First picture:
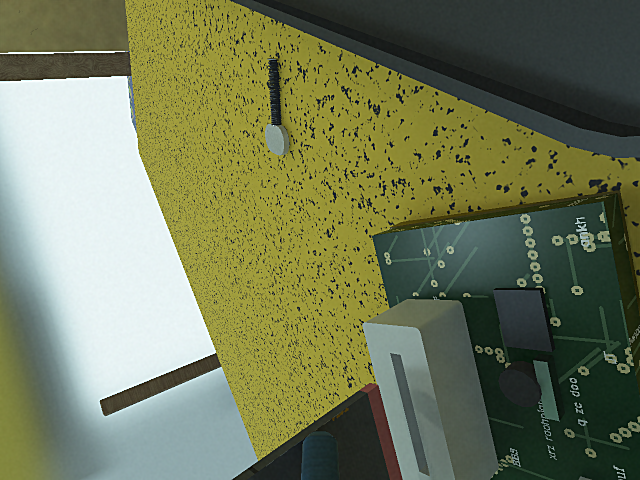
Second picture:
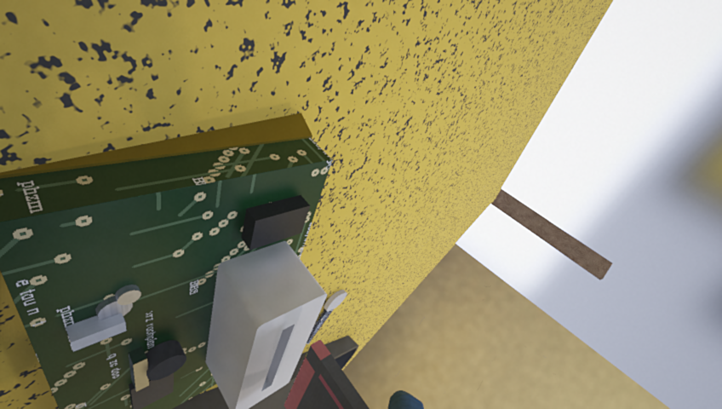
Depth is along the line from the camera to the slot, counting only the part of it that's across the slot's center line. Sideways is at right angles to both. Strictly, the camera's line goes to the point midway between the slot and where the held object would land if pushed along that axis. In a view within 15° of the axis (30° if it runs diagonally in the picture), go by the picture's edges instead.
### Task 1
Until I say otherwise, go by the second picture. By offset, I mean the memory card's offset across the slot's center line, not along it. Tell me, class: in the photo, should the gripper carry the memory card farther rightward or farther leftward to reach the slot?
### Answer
It should carry it farther leftward.

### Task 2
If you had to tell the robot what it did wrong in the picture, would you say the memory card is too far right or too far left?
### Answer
I'd say it's too far right.

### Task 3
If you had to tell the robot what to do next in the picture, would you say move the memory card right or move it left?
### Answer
I'd say move it left.

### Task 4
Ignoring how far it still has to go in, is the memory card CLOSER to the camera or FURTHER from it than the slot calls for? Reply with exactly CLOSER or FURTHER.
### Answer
CLOSER
